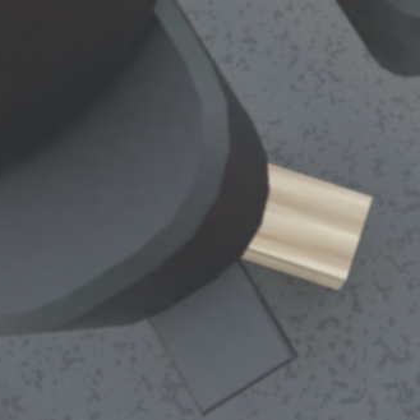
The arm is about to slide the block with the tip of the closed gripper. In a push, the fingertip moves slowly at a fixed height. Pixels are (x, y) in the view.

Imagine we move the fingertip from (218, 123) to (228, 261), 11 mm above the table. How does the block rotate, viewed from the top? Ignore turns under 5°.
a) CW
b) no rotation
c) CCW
c
